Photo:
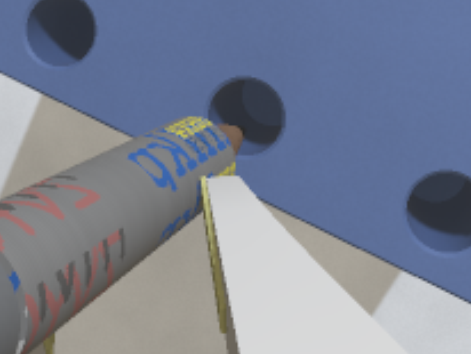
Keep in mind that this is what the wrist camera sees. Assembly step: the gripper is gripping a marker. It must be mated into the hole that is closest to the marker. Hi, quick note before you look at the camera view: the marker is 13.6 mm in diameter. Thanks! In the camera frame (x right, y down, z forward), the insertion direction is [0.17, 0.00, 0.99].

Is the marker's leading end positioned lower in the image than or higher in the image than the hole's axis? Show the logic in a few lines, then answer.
Leading end at [242, 130], hole at [244, 118]
Gap along the axis ≈ 2.6 mm
Pushed straight in, it lands at [245, 127]
Its miss has a component of 9.6 px down in the image
Scale that way ≈ 5.4 px/mm
Offset = 9.6 / 5.4 = 1.8 mm
Answer: lower

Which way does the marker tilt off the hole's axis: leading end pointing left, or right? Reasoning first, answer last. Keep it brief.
Leading end at [242, 130]
50 mm back along its center line: [112, 211]
If it were straight, that would be at [165, 199]
The difference has a component of 54.4 px left
At about 8.15 px/mm, that's 54.4 / 8.15 = 6.7 mm
Its back end leans asin(6.7 / 50) = 8° that way, so its leading end points right
Answer: right

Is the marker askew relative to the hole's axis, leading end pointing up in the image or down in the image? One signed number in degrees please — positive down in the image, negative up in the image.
-2
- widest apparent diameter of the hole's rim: 77 px
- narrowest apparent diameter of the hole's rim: 74 px
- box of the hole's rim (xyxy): [207, 80, 282, 156]
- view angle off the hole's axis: 13°
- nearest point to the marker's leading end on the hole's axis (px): [241, 120]
